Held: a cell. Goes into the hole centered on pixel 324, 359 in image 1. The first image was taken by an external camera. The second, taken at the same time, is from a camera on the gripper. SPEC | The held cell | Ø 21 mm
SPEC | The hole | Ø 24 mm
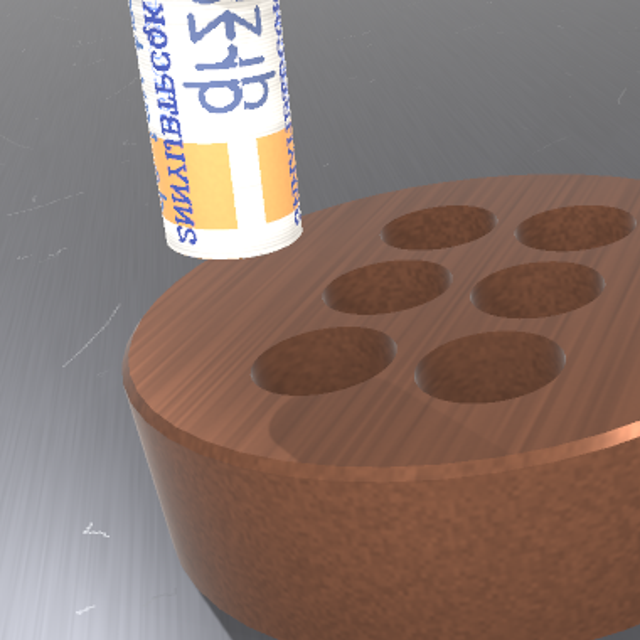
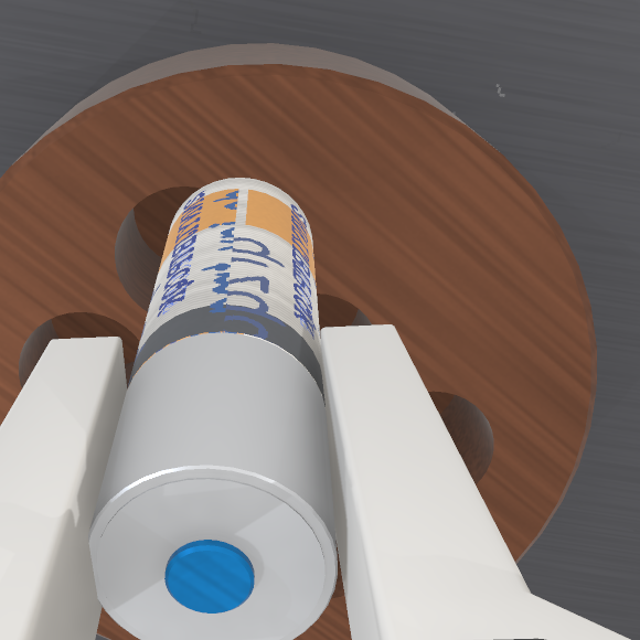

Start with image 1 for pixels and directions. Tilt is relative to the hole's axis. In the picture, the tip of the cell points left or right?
left
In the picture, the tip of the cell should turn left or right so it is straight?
right
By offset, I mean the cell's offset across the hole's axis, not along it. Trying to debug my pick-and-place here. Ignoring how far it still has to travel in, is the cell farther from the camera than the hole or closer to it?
Farther
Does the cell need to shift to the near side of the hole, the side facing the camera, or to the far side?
near
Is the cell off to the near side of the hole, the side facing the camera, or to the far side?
far
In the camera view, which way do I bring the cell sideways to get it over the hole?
To the right
